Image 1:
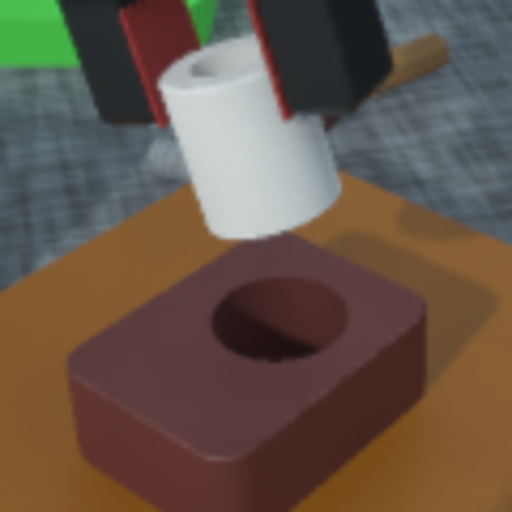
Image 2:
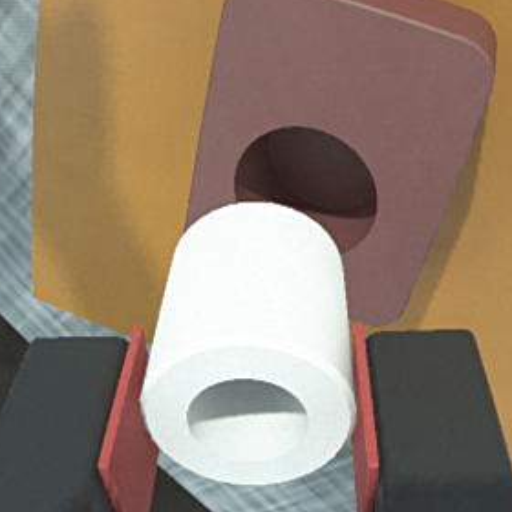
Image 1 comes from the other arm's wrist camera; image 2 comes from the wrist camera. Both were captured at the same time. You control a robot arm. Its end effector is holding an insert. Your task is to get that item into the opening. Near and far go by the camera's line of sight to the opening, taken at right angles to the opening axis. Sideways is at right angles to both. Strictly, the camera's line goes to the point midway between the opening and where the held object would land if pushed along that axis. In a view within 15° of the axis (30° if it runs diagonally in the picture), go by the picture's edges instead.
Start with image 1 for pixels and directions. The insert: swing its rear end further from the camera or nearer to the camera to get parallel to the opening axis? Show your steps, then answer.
If it were straight, the insert would be seen about 57° from end-on
It's seen about 67° from end-on
Its rear end leans 67 - 57 = 10° further from the camera, so its leading end points nearer to the camera
So: nearer
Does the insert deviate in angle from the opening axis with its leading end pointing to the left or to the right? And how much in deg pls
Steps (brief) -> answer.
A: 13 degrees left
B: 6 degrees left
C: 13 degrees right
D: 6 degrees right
Leading end at [274, 204]
20 mm back along its center line: [239, 97]
If it were straight, that would be at [268, 101]
The difference has a component of 28.4 px to the left
At about 6.19 px/mm, that's 28.4 / 6.19 = 4.6 mm
Its rear end leans asin(4.6 / 20) = 13° that way, so its leading end points to the right
So: C
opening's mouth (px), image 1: [279, 317]
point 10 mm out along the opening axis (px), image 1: [277, 272]
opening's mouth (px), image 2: [304, 195]
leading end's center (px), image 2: [257, 277]
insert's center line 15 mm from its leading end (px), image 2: [252, 350]
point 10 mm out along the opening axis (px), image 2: [286, 225]
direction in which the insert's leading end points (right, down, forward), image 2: [0.00, -0.58, 0.82]
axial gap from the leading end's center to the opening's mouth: 24.0 mm
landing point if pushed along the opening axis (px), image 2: [304, 197]
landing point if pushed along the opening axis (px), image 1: [280, 316]
